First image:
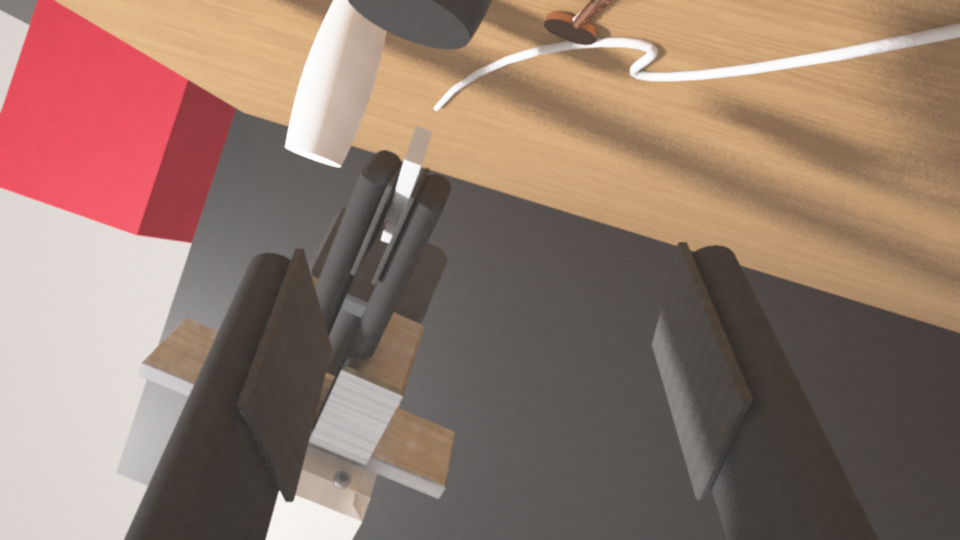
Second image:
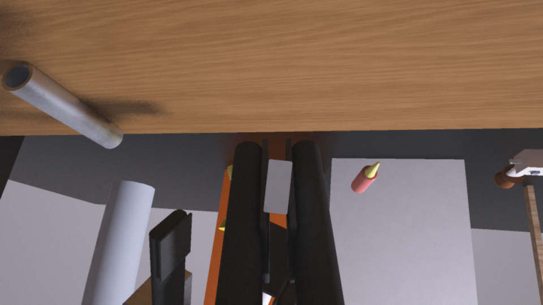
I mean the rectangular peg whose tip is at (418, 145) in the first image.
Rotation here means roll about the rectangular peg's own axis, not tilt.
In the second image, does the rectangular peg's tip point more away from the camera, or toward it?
away
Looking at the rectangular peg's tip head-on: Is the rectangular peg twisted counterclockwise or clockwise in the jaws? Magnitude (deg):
counterclockwise, 7°
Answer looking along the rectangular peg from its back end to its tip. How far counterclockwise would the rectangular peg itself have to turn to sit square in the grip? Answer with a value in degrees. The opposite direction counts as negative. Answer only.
7
